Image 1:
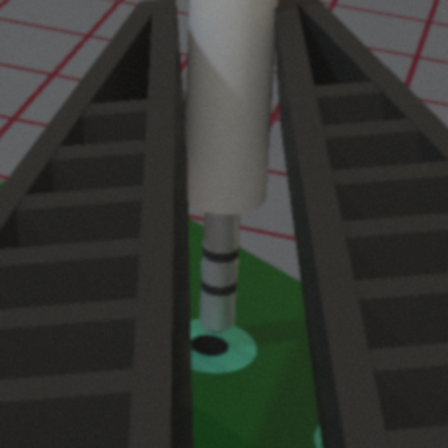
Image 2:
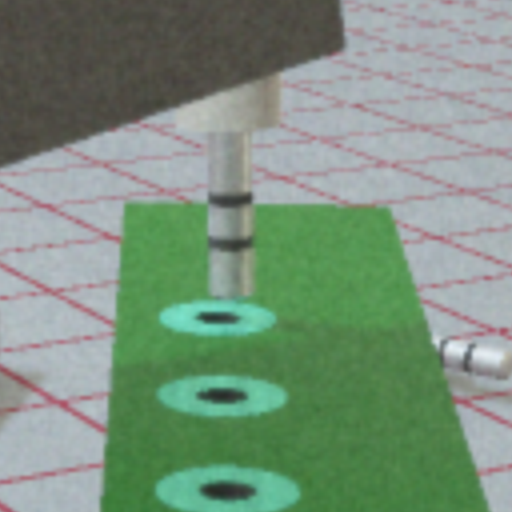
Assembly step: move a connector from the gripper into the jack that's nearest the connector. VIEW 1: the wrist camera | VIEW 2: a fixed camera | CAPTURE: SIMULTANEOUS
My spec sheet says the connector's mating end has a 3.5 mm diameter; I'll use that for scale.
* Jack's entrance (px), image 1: (209, 345)
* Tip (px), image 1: (216, 326)
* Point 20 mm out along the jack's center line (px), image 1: (231, 155)
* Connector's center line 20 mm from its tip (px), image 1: (226, 135)
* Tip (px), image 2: (232, 298)
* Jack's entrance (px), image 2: (217, 318)
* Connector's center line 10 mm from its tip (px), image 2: (229, 173)
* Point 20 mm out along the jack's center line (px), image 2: (223, 68)
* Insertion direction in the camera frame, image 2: [-0.01, 0.97, 0.25]
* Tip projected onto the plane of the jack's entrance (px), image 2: (232, 317)
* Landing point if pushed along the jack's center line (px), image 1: (215, 340)

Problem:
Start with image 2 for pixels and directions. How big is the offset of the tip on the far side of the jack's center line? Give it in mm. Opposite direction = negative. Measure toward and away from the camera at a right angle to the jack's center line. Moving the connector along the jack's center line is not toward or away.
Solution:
+0.4

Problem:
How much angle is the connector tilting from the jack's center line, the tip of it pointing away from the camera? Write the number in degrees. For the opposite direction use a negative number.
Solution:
-2.1

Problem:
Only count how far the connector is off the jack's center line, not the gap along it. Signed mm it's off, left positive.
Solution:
-1.1 mm

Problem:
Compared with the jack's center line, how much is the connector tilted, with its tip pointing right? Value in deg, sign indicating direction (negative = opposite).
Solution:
+2.4
